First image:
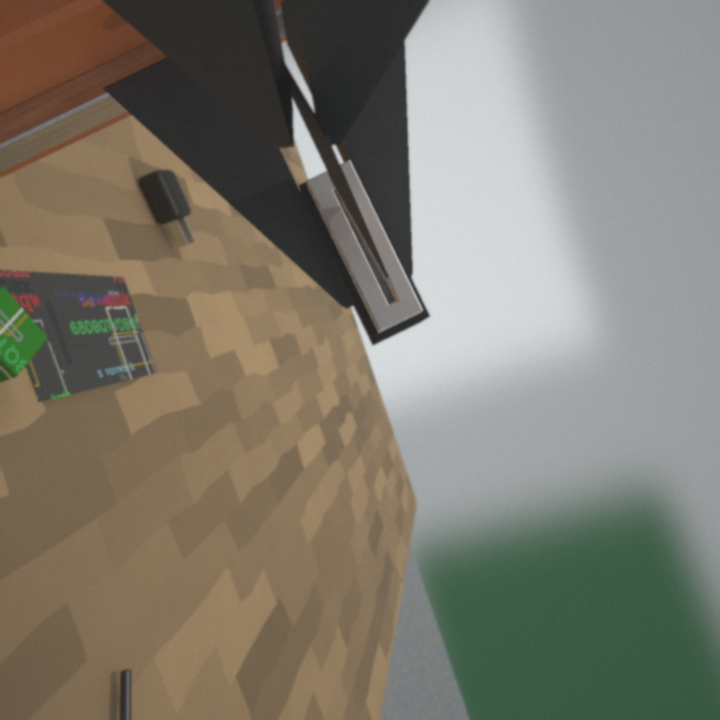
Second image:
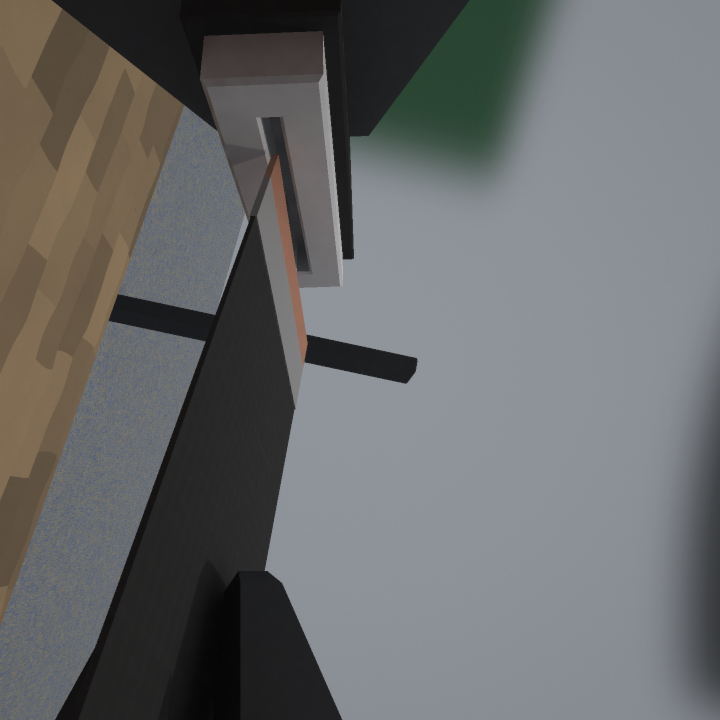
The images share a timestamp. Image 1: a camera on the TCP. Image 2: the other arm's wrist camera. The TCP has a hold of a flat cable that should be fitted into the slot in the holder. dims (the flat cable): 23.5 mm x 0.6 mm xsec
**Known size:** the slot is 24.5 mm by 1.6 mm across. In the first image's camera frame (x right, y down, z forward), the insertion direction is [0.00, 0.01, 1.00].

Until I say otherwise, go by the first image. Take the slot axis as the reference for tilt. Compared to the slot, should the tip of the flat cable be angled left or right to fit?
Left.
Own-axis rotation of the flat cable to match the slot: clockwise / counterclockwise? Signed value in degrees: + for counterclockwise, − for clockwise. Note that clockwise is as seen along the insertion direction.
-2
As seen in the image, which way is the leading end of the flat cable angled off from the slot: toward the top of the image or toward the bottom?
bottom
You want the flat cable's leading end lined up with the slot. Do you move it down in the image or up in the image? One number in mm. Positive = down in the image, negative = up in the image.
-2
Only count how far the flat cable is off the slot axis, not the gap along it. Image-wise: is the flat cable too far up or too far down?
Too far down
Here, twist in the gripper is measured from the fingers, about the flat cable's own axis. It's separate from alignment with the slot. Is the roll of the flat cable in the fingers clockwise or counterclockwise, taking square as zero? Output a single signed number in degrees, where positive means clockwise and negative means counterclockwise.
-23
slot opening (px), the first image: [364, 245]
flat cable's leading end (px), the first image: [370, 251]
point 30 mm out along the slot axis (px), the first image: [367, 199]
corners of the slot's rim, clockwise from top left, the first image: [333, 189], [340, 185], [396, 300], [388, 304]
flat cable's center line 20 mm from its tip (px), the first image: [341, 188]
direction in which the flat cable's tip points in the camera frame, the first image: [0.24, 0.30, 0.92]
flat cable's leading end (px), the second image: [292, 262]
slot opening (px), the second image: [290, 211]
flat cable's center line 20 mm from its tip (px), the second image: [255, 415]
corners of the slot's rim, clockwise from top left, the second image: [260, 120], [279, 119], [309, 273], [297, 273]
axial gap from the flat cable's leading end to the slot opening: 4 mm
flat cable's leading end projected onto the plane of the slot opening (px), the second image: [292, 226]
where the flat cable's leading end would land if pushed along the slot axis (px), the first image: [370, 256]
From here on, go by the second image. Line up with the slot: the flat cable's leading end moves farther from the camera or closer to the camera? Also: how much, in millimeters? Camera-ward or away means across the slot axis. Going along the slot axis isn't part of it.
2 mm closer
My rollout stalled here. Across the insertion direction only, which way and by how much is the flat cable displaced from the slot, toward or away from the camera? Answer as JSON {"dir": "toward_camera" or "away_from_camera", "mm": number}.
{"dir": "away_from_camera", "mm": 2}
